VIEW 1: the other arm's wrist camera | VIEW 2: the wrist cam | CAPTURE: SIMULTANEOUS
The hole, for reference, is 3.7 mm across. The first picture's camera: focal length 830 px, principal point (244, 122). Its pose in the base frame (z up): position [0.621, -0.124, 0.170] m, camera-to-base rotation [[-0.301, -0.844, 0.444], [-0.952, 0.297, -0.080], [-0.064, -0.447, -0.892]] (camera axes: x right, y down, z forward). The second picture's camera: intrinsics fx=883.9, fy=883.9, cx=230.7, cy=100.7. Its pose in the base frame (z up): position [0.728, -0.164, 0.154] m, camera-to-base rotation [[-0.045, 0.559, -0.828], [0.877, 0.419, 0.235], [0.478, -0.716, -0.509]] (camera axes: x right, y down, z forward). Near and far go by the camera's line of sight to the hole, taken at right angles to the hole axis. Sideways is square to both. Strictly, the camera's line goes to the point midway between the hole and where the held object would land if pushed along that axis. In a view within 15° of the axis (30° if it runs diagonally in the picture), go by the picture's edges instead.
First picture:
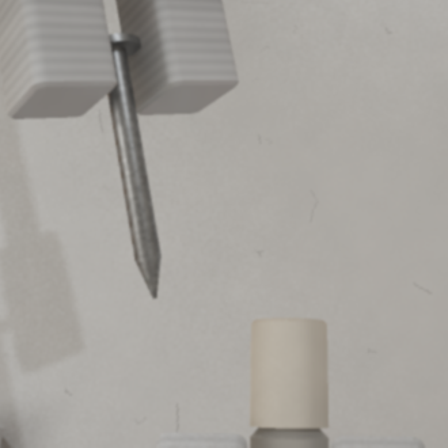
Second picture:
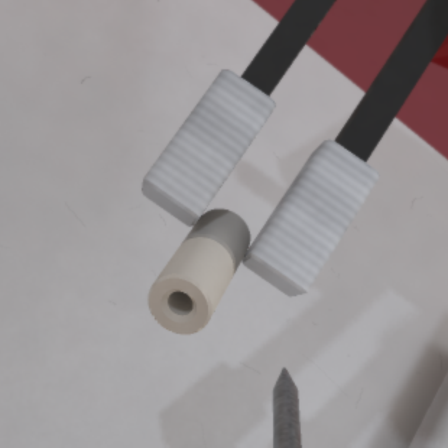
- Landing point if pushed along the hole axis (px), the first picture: (154, 317)
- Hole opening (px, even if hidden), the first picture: (289, 320)
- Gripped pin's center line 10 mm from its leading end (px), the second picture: (286, 418)
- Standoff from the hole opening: 2 mm
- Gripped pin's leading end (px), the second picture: (284, 368)
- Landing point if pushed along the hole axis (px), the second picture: (287, 359)
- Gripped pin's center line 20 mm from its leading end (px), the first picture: (128, 139)
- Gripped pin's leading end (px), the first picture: (155, 298)
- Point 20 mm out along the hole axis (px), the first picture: (288, 162)
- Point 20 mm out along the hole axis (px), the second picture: (125, 392)
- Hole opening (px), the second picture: (178, 306)
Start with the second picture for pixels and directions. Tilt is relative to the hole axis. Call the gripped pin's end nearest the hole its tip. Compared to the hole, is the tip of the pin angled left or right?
Left.
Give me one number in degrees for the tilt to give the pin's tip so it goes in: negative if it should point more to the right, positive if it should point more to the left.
-12°
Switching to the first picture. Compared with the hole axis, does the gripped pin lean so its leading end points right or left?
Right
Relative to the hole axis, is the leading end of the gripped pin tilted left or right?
Right
